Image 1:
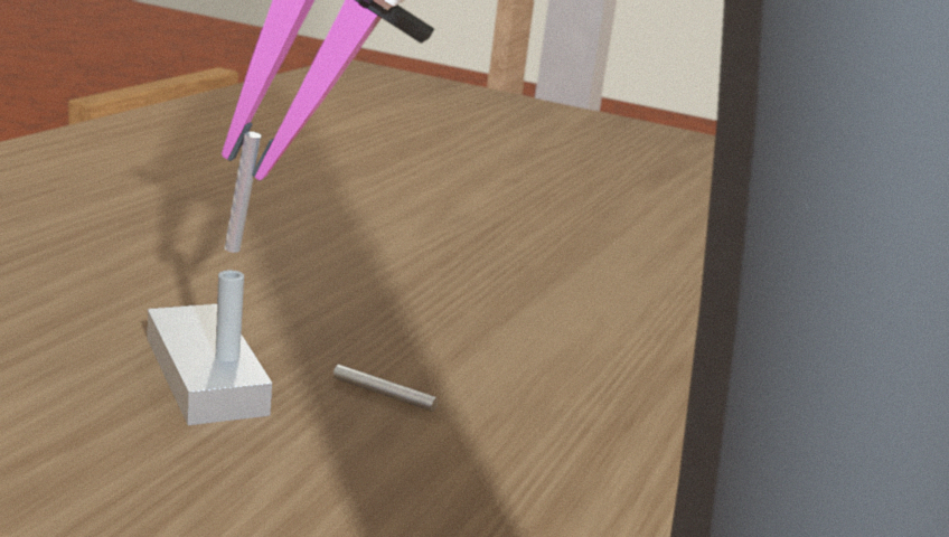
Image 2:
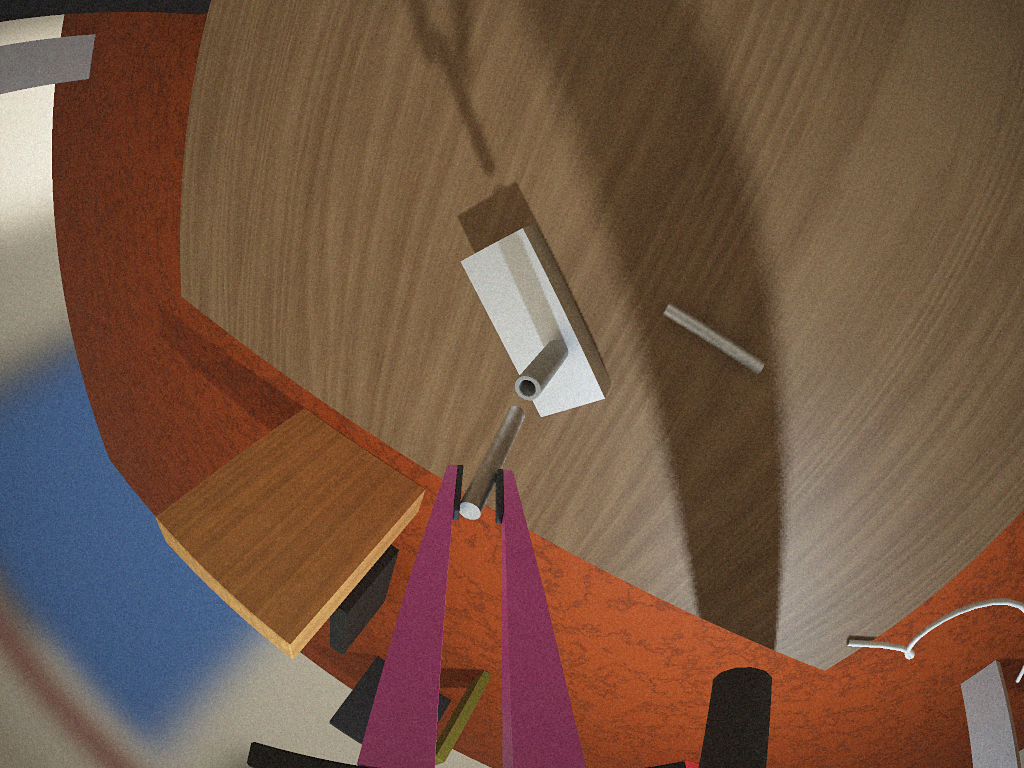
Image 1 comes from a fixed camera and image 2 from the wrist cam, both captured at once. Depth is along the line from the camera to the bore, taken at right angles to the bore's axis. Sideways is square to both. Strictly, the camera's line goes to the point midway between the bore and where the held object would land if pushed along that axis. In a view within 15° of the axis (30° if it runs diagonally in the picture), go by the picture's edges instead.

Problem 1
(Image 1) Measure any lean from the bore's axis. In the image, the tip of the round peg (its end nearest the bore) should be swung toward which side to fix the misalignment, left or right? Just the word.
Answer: right
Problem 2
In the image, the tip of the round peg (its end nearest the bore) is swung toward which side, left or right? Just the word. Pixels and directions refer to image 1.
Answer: left
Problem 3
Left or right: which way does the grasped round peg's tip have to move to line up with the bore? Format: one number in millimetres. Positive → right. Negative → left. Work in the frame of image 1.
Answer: 0.1
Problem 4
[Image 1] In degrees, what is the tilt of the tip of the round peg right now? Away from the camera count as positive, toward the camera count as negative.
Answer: +3°
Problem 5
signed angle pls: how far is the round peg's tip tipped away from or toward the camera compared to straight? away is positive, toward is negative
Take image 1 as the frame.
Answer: +3°
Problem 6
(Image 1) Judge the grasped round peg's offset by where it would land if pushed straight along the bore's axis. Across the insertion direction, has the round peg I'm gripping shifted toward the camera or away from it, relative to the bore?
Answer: It has shifted toward the camera.
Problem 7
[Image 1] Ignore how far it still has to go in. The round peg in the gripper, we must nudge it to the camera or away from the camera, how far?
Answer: Away from the camera, 4.5 mm.
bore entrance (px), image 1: x=231, y=274
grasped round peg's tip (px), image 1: x=232, y=248
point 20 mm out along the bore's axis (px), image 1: x=232, y=237
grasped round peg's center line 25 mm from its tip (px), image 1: x=240, y=203
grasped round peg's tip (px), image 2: x=516, y=413
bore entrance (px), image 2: x=527, y=388
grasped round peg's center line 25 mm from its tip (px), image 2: x=499, y=447
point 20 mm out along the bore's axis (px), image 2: x=510, y=409
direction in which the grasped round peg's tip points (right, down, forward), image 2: [0.26, -0.47, 0.85]
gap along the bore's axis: 15.7 mm
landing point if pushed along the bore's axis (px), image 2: x=529, y=397
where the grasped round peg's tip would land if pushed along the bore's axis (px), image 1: x=230, y=278
